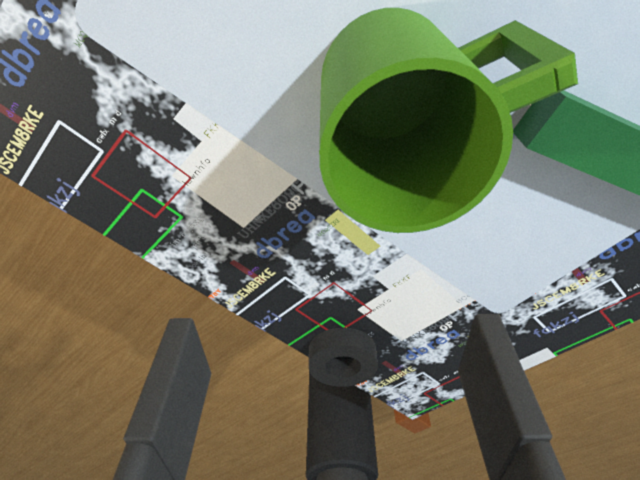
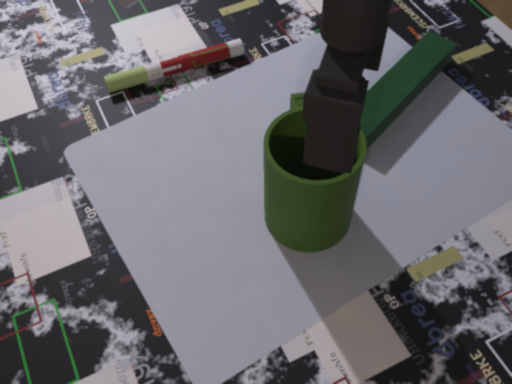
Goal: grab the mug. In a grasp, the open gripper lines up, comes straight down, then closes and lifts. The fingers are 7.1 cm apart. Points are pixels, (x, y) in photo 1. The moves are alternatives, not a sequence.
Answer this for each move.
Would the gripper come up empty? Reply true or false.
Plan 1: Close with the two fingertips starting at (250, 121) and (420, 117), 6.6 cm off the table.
false
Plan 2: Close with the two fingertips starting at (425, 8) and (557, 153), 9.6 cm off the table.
true
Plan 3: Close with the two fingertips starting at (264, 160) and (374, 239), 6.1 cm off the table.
true
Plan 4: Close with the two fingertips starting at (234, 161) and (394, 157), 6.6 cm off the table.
false
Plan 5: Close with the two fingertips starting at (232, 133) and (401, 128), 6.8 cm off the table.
false
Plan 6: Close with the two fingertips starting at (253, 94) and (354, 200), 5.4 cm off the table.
true
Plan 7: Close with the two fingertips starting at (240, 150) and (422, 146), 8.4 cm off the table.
false
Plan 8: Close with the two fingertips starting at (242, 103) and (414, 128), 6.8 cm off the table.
false
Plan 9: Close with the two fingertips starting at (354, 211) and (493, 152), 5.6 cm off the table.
true
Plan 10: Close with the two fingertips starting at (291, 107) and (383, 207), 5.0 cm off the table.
true
